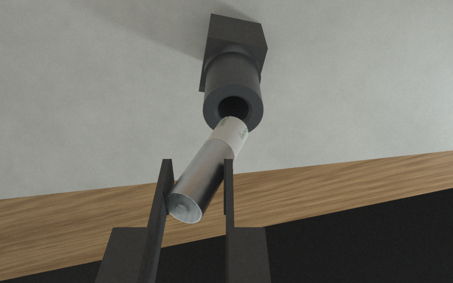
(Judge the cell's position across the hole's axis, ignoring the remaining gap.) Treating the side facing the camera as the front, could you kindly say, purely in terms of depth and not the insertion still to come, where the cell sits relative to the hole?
Behind it
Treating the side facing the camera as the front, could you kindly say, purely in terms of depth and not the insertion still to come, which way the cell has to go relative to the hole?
Toward the front
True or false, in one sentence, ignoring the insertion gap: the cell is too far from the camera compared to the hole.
True, it is too far from the camera.
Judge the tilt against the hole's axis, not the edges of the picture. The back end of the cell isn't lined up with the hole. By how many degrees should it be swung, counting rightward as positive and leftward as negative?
+21°
